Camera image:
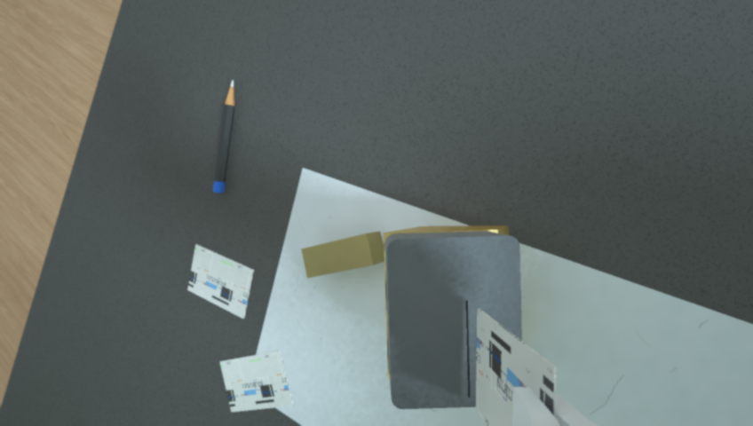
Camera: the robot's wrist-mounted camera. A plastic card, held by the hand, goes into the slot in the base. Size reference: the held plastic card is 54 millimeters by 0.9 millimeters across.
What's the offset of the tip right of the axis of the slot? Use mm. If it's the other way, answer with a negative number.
+2.2

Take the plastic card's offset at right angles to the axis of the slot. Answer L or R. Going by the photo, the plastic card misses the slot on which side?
R

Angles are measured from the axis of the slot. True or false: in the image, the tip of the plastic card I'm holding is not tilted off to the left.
False

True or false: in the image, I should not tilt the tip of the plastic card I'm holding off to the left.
True

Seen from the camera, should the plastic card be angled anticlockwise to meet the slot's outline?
Yes

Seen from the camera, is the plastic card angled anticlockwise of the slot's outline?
No

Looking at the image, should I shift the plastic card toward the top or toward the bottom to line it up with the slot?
Shift it toward the top of the image.

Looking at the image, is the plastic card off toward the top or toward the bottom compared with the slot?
It's off toward the bottom of the image.

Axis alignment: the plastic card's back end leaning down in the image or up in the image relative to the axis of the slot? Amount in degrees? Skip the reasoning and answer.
Up, 1 degree

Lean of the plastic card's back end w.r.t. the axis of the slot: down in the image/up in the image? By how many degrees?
Up, 1 degree

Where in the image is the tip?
(477, 359)

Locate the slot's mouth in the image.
(468, 349)

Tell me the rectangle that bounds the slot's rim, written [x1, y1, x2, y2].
[465, 302, 470, 395]

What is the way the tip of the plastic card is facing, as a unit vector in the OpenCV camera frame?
[-0.05, 0.00, 1.00]

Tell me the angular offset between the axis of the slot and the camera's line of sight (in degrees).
23 degrees

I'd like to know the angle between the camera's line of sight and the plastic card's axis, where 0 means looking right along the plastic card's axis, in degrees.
25 degrees

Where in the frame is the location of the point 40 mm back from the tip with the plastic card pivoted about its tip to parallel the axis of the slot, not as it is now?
(499, 393)

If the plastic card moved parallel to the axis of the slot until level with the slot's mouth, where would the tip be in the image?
(472, 351)
